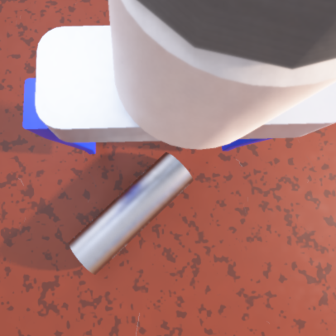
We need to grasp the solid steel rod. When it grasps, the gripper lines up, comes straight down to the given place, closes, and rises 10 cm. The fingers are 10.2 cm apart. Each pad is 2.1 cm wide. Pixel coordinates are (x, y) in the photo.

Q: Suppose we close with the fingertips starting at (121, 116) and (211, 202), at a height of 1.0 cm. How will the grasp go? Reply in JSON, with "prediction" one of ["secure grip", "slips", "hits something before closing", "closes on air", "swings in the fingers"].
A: {"prediction": "swings in the fingers"}
